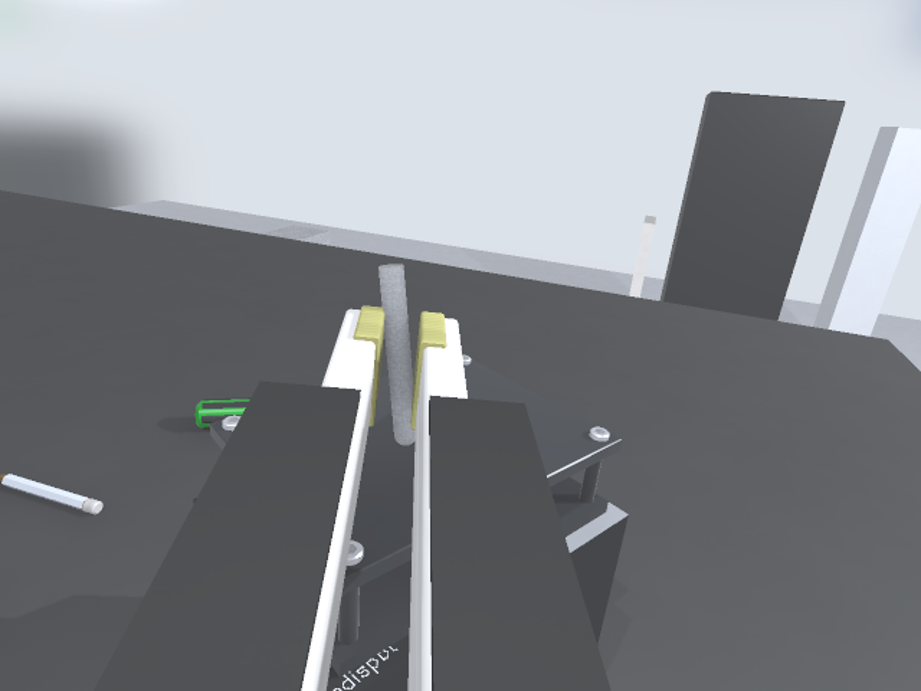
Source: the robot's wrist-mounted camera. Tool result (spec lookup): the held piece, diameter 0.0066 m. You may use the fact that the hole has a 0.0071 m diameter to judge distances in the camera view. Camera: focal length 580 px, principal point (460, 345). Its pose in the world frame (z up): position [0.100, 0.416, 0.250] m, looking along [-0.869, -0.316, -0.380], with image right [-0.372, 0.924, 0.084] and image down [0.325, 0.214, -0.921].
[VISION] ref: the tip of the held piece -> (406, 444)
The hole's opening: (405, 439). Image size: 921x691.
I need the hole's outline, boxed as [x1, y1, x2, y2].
[394, 433, 417, 445]
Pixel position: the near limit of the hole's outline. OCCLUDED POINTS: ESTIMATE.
(405, 445)
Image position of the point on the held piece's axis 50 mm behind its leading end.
(391, 271)
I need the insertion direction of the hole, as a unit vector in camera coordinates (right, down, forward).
[-0.08, 0.92, 0.38]
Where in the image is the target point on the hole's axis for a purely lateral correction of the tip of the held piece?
(407, 419)
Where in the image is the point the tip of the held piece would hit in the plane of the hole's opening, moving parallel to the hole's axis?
(405, 466)
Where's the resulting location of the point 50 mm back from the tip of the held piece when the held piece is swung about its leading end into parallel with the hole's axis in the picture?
(416, 276)
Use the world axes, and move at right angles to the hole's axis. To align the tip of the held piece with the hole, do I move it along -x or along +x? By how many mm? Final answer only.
-x, 12.8 mm
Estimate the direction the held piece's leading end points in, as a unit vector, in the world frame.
[0.06, 0.17, -0.98]
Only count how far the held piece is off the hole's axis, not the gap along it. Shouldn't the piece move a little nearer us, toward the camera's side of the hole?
No
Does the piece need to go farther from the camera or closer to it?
Farther from the camera, by 14.3 mm.
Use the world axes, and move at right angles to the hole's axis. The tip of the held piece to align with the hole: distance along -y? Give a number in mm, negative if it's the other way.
6.4
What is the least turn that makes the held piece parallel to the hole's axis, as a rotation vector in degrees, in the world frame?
[-10, 4, 0]
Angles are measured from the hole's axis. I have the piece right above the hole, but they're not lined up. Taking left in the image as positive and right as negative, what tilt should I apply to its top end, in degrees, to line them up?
-8°
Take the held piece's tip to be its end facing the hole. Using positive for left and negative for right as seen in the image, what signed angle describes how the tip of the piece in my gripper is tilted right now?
-8°
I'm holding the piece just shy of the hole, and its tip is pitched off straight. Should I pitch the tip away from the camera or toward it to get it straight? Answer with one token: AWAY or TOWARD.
AWAY
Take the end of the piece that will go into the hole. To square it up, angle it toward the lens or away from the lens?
Away from the lens
